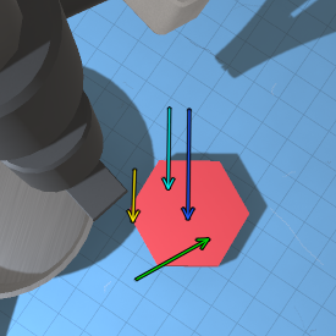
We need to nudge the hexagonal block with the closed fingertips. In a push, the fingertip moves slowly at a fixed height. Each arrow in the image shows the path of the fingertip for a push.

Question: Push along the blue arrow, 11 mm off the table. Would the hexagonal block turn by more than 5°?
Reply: No
